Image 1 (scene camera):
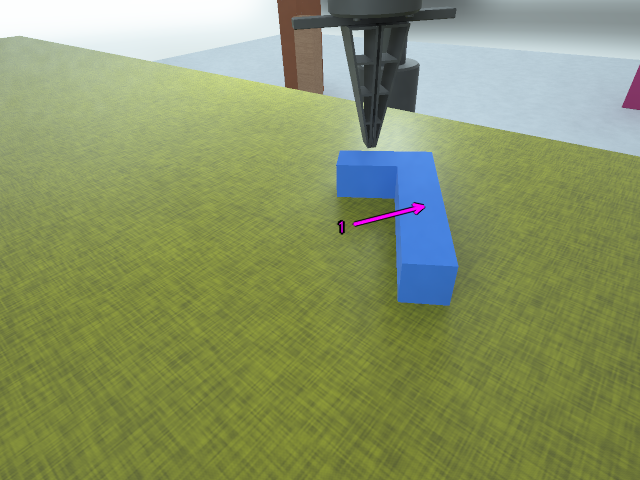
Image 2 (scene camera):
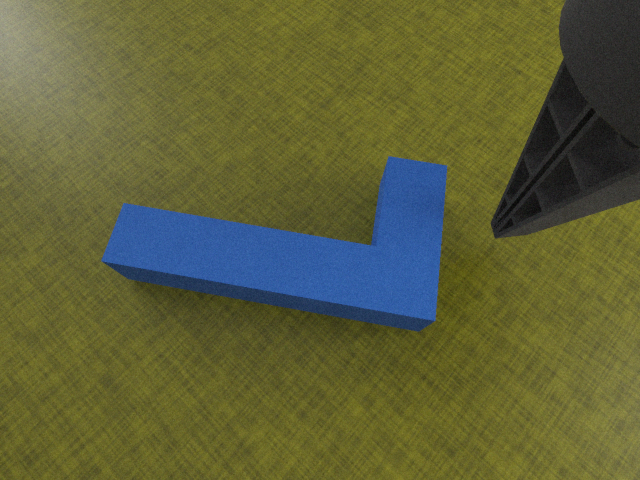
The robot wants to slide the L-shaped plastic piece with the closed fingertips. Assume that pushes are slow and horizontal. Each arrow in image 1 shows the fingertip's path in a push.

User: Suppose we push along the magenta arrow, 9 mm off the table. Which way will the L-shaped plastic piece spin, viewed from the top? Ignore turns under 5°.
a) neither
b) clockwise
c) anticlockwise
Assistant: c

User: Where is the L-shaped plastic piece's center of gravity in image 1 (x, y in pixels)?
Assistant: (403, 202)
